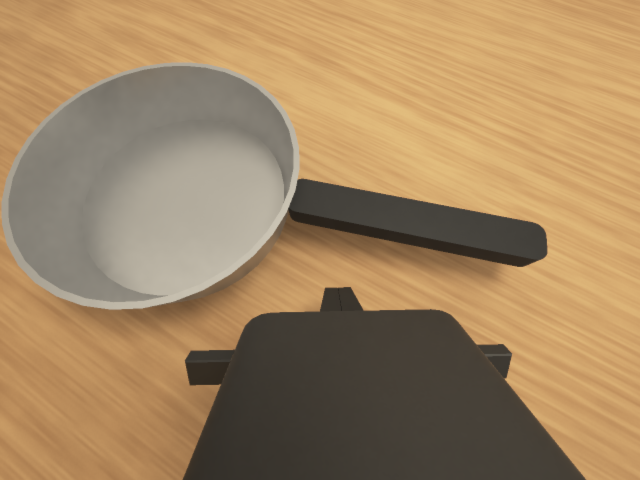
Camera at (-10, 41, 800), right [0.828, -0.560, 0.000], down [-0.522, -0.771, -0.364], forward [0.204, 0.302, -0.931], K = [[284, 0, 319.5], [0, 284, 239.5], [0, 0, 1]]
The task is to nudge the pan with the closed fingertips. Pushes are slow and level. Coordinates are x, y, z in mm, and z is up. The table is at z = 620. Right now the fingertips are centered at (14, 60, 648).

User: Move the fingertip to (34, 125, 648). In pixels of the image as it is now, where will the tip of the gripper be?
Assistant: (304, 188)

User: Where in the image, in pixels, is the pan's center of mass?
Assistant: (192, 191)

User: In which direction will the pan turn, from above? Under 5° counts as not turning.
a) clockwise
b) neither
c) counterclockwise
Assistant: c
